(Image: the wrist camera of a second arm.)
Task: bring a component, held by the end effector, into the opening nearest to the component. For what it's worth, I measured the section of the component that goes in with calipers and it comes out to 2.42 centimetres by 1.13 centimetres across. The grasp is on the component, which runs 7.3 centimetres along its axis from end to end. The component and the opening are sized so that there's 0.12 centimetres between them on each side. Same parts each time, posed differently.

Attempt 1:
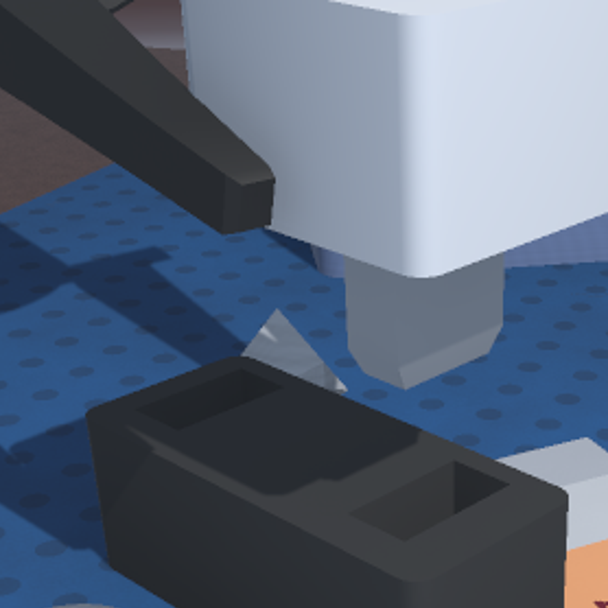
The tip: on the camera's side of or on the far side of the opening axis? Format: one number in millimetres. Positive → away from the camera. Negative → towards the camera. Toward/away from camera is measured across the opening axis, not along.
-1.1
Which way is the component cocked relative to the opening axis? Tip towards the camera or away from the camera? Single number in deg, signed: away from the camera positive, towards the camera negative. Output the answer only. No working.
0
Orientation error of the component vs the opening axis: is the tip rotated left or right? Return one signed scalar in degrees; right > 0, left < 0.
0
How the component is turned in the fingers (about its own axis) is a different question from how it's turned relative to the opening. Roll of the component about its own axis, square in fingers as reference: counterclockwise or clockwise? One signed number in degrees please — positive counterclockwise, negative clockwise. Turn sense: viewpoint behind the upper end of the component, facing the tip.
+8
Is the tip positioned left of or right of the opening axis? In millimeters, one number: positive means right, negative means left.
-0.2
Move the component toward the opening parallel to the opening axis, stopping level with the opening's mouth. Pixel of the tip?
(429, 502)
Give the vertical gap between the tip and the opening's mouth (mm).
26.0

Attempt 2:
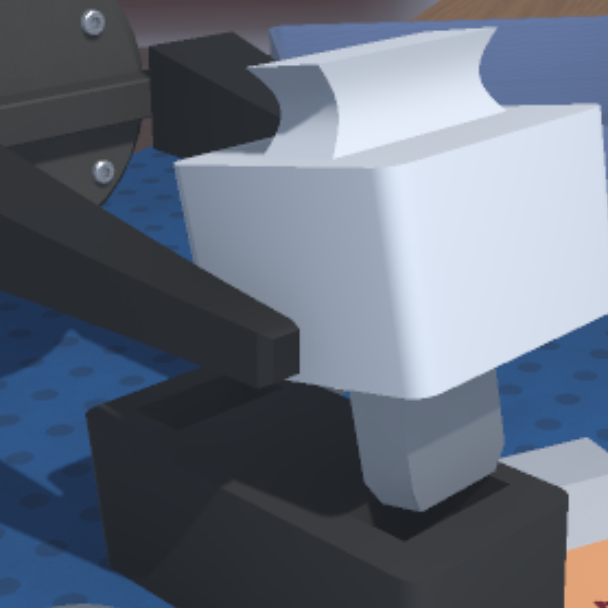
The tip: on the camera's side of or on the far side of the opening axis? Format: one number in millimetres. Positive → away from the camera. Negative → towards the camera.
+2.3
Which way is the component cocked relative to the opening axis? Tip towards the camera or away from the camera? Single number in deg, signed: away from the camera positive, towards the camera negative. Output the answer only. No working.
-7
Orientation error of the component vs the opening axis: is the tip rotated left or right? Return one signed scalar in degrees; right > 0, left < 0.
+7
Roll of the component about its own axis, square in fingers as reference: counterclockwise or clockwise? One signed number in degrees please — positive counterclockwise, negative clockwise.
+3
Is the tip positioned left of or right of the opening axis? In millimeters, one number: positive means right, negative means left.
+1.6
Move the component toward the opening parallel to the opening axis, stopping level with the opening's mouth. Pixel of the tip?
(439, 492)
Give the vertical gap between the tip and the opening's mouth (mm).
1.1

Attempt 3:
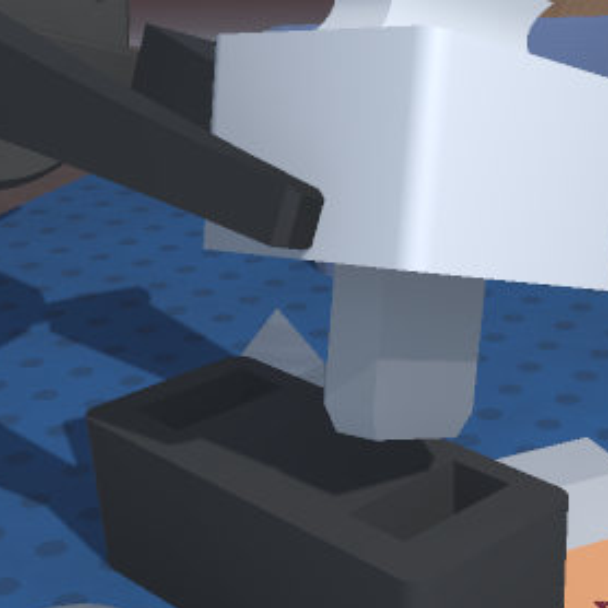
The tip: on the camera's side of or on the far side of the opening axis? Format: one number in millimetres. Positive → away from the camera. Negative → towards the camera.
-0.4
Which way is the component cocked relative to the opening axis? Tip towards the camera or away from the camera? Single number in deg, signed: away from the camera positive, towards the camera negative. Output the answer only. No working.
-20
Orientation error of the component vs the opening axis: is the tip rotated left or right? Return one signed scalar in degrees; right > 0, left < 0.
-6
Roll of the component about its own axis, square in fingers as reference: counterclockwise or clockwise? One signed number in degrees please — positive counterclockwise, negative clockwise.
-5
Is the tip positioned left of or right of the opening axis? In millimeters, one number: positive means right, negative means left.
-5.3
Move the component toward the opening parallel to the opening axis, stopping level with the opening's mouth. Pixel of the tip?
(399, 500)
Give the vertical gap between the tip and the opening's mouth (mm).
12.7
